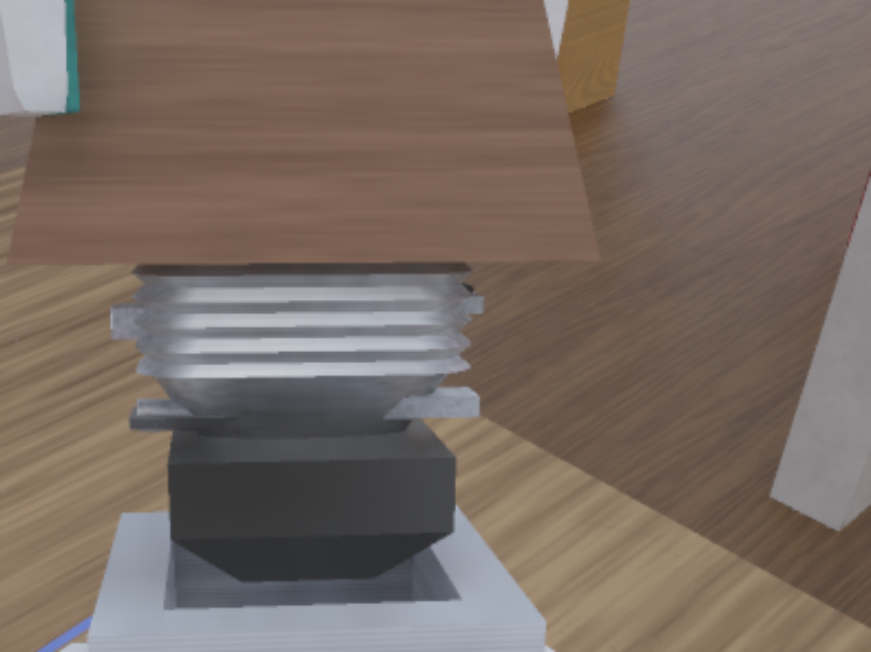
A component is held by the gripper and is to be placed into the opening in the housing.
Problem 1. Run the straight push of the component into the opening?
Not yet. Shift the component 0.8 mm away from the camera. Then guide it straight in.
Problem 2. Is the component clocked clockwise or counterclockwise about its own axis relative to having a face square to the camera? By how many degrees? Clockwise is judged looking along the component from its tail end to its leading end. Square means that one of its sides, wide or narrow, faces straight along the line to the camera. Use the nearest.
Counterclockwise, 4.2°
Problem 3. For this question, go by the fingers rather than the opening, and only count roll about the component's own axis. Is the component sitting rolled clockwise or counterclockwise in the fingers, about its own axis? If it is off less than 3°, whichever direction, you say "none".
Clockwise
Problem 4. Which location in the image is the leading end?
(303, 560)
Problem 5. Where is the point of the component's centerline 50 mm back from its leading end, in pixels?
(300, 84)
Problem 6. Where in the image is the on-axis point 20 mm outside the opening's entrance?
(302, 383)
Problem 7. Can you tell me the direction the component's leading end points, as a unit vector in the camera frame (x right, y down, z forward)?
[0.00, 0.96, 0.29]
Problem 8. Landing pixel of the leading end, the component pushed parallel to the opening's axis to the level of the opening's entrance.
(303, 561)
